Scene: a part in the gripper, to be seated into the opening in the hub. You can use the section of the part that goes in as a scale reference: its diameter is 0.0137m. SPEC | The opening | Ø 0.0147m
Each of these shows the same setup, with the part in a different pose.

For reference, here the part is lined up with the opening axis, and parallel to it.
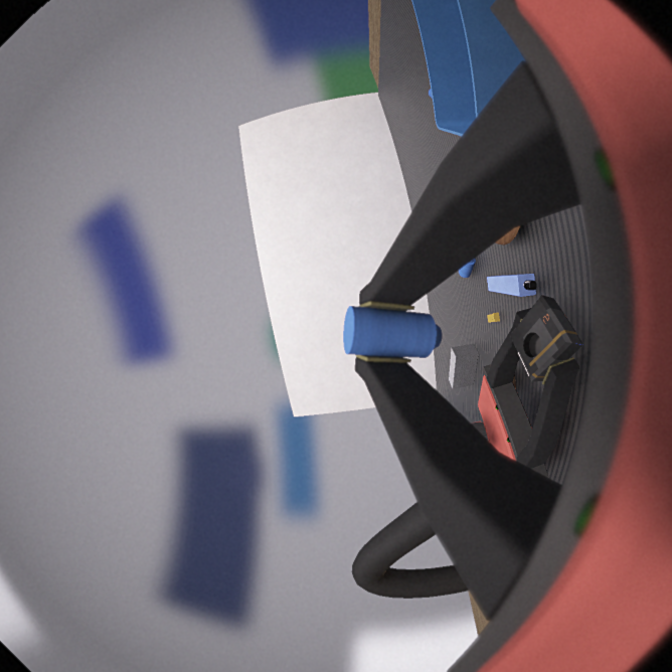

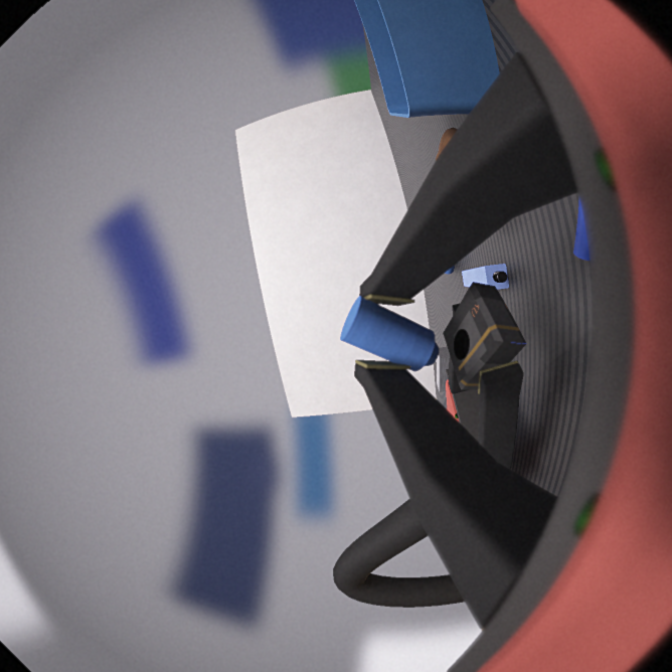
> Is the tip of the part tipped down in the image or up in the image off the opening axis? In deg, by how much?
down, 19°
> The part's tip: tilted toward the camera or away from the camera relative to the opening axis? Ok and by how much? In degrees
away, 3°
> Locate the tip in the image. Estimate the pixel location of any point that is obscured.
(432, 355)
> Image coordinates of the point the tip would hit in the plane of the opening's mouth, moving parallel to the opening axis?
(459, 356)

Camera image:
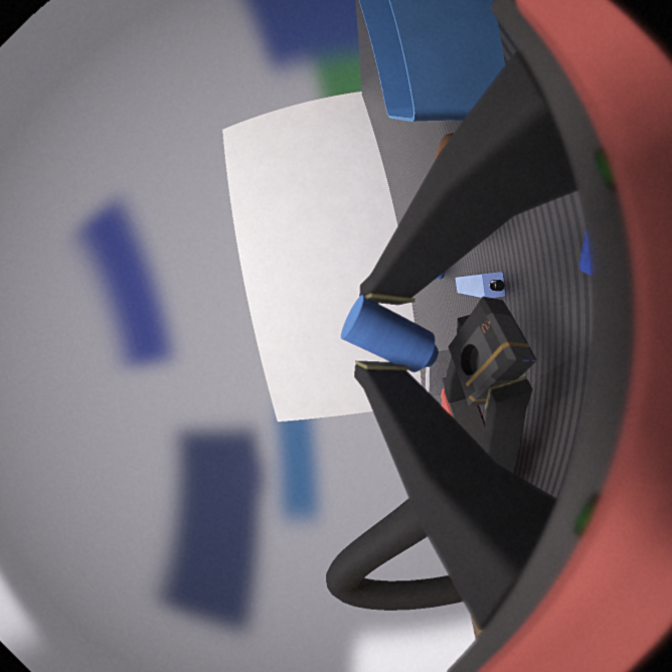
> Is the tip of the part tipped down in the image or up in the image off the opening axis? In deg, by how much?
down, 21°
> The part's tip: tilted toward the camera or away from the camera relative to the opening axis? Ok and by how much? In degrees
away, 2°
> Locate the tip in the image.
(431, 357)
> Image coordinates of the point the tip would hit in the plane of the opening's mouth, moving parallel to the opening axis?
(461, 358)

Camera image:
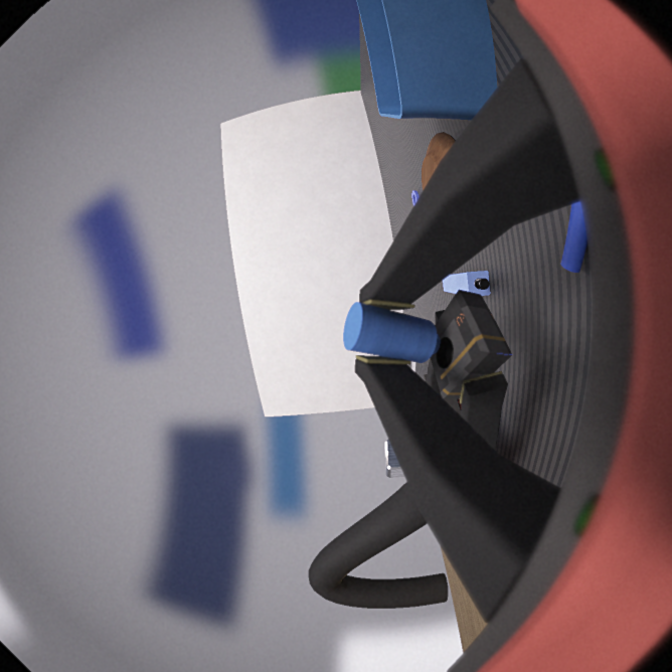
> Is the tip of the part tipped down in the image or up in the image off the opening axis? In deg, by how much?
down, 5°
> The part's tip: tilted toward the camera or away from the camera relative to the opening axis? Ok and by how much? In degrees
away, 5°
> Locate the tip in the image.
(433, 343)
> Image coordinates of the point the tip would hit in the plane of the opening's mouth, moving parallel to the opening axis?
(439, 344)

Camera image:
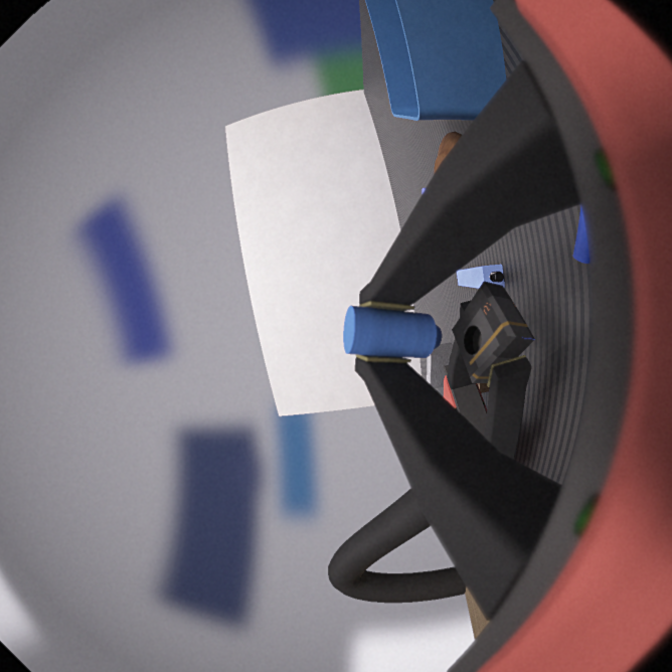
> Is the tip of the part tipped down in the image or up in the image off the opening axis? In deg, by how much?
0°
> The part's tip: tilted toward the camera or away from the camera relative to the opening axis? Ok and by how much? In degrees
0°
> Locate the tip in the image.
(436, 337)
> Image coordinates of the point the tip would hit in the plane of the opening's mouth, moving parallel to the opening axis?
(472, 340)
